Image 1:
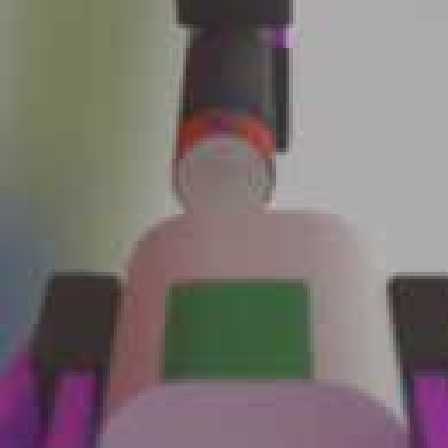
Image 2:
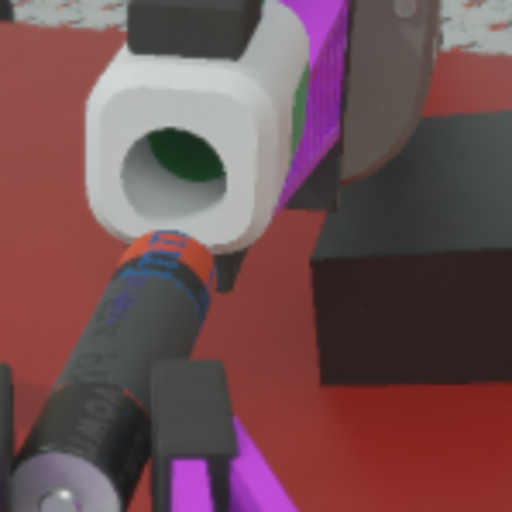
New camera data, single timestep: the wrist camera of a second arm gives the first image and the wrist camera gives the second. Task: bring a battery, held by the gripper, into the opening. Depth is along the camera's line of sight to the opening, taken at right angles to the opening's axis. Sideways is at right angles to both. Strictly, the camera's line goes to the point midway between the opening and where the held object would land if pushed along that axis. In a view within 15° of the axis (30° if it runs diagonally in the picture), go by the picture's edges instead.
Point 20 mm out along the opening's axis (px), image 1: (239, 220)
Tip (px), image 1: (223, 179)
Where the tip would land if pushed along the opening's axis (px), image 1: (219, 278)
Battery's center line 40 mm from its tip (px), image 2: (75, 476)
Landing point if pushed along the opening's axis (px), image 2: (206, 195)
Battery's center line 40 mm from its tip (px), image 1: (228, 44)
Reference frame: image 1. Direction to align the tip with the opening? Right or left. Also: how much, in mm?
Right, 1.8 mm
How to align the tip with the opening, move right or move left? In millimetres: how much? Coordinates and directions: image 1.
Right, 1.8 mm
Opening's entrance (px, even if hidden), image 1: (237, 317)
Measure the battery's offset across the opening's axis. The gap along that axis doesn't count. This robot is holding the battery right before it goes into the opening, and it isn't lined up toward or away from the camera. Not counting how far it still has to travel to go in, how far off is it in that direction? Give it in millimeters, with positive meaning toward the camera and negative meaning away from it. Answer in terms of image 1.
+3.9 mm
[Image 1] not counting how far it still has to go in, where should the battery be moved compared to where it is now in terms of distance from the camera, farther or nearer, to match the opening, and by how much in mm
farther, 3.9 mm
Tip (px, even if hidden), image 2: (169, 274)
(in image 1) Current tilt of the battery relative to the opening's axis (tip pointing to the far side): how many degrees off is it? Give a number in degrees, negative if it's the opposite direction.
0
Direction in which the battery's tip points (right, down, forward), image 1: [0.01, 0.52, -0.85]
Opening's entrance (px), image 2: (173, 179)
